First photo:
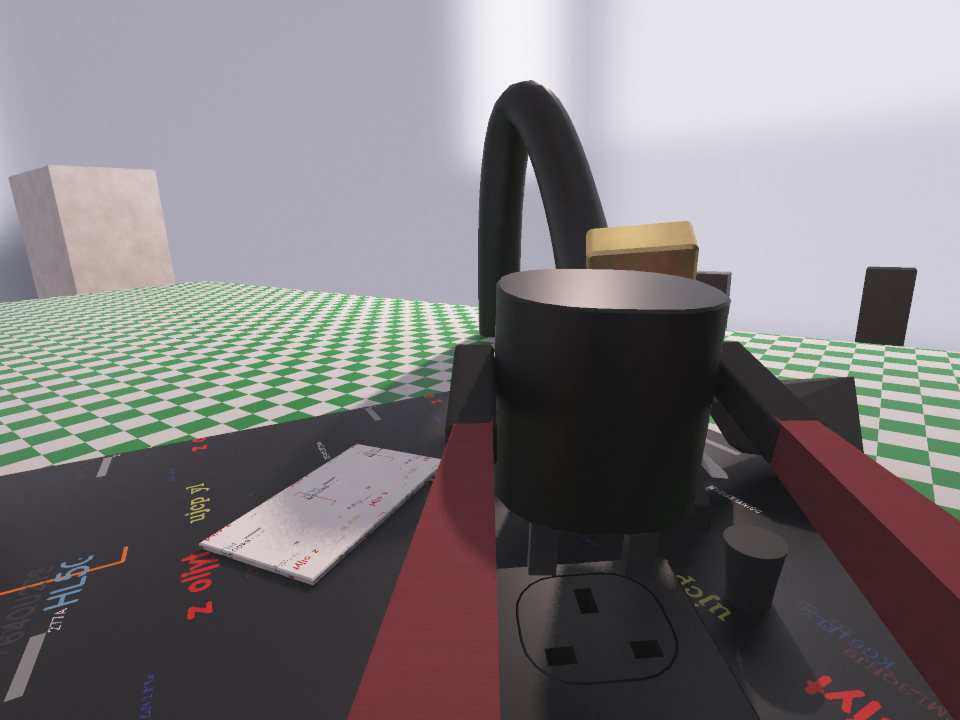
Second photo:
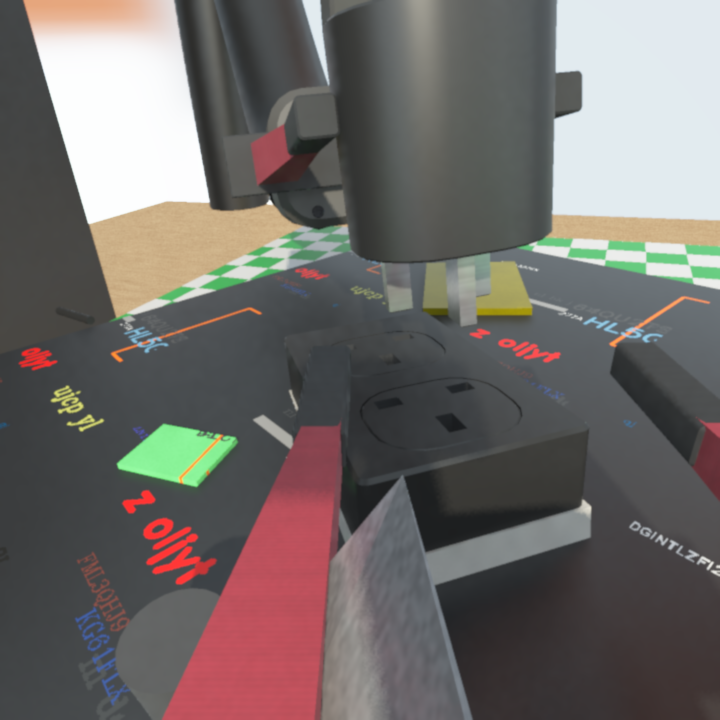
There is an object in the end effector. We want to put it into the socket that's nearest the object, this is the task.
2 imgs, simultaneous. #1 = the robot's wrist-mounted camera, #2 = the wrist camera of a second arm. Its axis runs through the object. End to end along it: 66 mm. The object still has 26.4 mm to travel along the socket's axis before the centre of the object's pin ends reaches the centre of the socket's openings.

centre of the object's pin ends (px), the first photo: (581, 544)
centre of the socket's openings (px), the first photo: (593, 622)
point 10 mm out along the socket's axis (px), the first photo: (595, 592)
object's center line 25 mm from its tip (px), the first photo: (590, 456)
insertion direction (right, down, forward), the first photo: [0.02, 0.94, 0.34]
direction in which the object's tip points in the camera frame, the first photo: [-0.02, 0.94, 0.33]
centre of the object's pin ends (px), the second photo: (451, 312)
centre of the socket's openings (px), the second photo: (438, 409)
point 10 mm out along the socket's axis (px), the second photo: (437, 376)
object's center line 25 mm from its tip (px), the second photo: (445, 212)
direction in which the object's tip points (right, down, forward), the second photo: [0.12, 0.91, 0.40]
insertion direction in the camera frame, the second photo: [0.08, 0.92, 0.39]
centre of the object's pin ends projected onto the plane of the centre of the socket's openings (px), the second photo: (453, 405)
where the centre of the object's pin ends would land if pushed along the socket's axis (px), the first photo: (577, 625)
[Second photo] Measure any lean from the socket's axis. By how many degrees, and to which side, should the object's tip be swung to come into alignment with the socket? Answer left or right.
2.0 degrees, left
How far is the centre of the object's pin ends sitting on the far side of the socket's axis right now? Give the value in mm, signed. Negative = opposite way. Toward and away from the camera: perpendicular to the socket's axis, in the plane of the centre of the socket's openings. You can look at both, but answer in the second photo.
2.6
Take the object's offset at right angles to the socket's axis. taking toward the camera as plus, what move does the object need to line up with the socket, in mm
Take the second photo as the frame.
+2.6 mm
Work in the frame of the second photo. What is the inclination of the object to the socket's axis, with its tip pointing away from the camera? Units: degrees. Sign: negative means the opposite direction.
1.3
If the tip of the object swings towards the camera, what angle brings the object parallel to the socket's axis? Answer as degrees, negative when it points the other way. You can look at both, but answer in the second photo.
1.3
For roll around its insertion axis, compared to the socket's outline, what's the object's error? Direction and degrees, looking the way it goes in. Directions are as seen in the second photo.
Clockwise 4.8°
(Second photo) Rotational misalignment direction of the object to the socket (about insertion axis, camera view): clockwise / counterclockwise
clockwise
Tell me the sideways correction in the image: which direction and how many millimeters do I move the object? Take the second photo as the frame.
Left, 3.9 mm
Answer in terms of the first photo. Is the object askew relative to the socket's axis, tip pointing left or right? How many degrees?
2.2 deg left
